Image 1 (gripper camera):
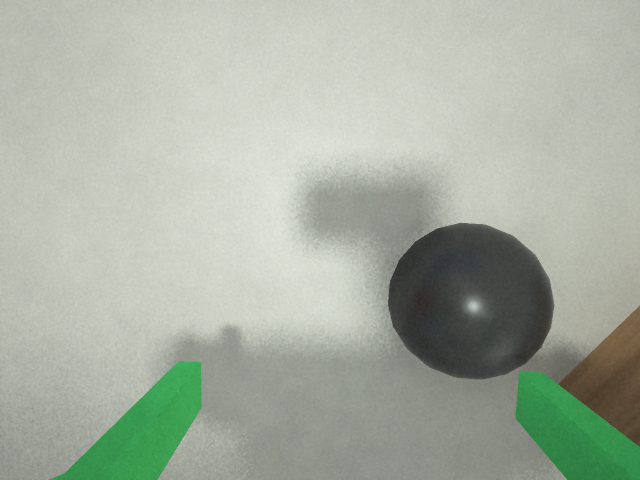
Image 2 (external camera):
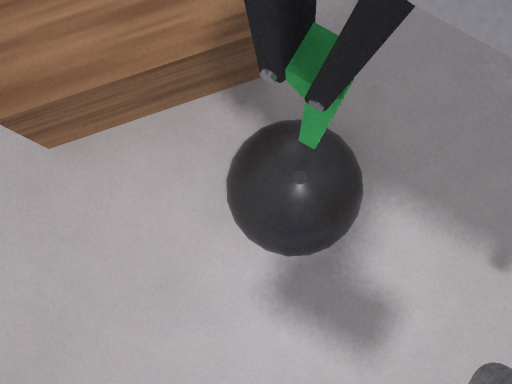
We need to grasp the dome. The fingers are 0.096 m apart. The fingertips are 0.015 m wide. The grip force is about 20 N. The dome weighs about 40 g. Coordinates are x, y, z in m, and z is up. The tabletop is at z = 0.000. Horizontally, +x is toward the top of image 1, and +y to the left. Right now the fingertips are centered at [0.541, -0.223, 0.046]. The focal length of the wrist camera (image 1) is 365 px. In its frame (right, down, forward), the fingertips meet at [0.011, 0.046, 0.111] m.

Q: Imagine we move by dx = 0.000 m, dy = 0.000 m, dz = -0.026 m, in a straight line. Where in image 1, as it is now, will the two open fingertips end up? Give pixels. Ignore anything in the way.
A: [225, 349] and [481, 357]

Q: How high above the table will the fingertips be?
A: 0.019 m

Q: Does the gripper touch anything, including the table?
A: Yes
